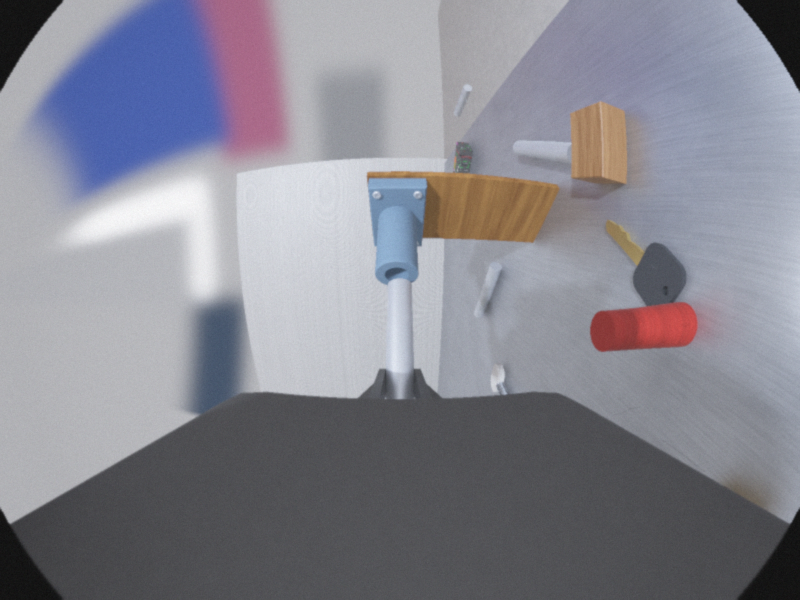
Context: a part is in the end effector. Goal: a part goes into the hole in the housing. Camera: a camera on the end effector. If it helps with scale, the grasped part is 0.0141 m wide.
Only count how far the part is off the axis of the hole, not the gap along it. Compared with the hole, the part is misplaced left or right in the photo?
Right
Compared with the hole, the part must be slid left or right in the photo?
Left
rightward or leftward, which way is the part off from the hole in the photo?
rightward
